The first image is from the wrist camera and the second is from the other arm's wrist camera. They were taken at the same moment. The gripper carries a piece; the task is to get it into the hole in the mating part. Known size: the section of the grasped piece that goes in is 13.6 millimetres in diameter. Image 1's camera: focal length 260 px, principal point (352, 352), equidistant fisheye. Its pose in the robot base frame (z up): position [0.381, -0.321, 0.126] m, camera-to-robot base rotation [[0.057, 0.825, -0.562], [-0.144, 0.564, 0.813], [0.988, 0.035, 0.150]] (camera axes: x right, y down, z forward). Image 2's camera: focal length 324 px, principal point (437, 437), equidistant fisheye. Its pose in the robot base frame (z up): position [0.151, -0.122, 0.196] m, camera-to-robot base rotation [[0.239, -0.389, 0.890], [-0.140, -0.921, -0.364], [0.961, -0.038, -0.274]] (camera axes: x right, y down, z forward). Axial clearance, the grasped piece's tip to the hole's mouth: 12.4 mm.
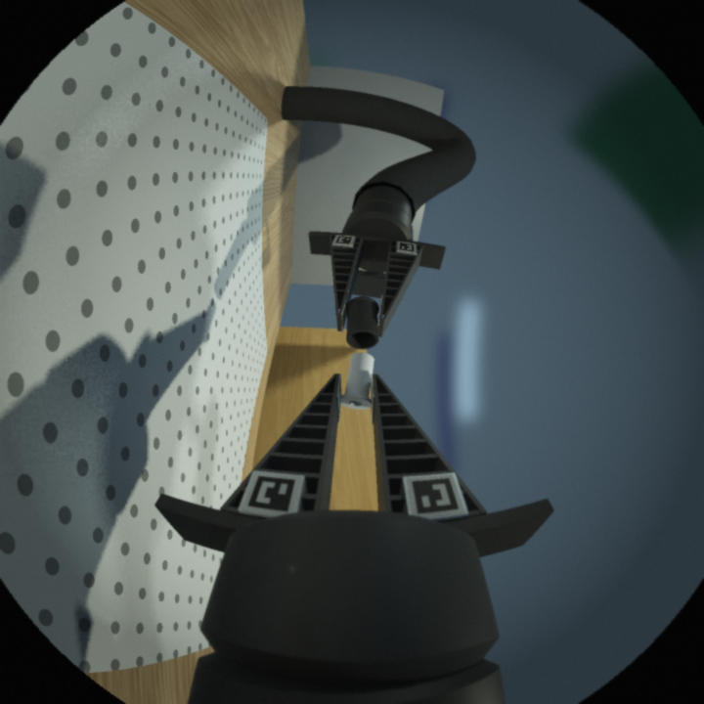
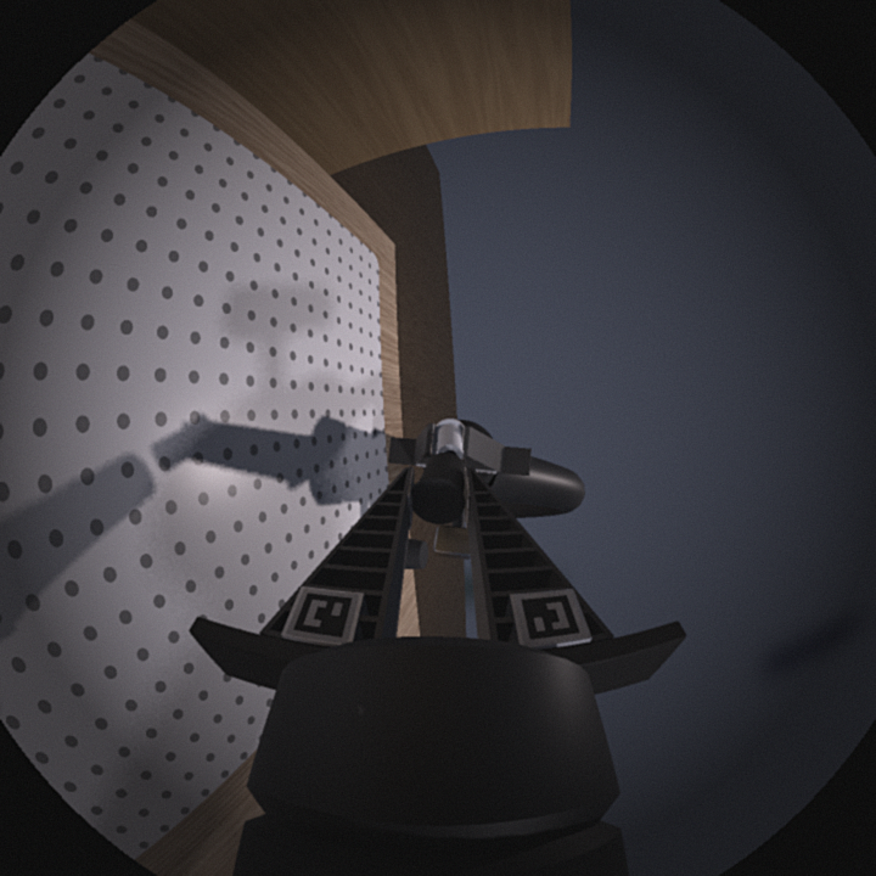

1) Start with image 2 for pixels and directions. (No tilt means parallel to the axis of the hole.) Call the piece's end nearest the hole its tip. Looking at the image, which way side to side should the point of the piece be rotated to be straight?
Left
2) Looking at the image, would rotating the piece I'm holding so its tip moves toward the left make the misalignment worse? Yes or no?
No
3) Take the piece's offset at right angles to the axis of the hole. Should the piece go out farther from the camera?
Yes
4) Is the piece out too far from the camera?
No
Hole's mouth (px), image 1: (362, 340)
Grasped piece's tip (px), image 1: (362, 358)
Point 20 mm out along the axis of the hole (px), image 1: (362, 367)
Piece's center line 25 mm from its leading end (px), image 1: (356, 397)
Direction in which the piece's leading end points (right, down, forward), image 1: [0.15, -0.84, 0.52]
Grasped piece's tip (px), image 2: (449, 456)
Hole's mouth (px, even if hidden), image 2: (446, 470)
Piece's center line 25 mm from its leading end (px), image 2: (449, 435)
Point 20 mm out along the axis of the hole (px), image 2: (451, 453)
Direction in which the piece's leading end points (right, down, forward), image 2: [-0.03, 0.44, -0.90]
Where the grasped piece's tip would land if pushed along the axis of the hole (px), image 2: (446, 467)
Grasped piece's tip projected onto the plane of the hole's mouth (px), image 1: (362, 342)
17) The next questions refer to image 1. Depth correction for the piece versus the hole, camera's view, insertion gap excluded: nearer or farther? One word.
nearer
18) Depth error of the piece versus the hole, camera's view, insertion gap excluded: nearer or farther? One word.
farther
